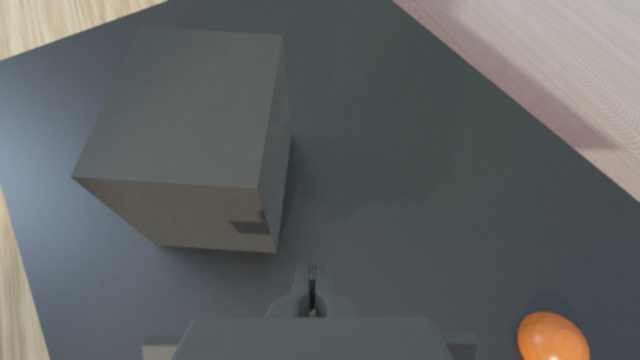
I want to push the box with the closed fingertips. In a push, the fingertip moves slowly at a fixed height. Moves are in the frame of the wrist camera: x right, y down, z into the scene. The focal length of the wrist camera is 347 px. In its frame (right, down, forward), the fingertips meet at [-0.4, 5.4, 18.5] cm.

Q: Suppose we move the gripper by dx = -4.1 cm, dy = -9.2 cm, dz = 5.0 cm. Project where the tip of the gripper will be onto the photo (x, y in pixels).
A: [253, 122]

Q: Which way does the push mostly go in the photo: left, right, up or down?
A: up

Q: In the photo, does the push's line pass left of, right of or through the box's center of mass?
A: Right of it

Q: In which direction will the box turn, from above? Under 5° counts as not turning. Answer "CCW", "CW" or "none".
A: CCW
